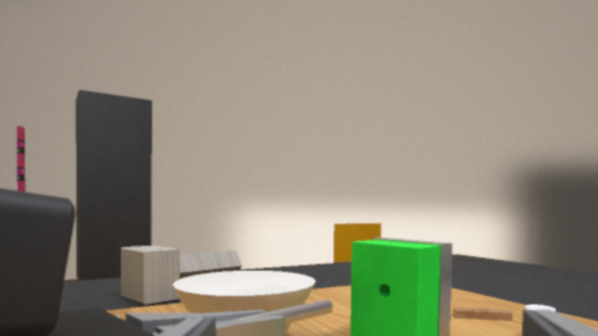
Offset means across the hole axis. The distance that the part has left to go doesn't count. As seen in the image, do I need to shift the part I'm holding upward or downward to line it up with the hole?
upward

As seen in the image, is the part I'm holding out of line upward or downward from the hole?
downward
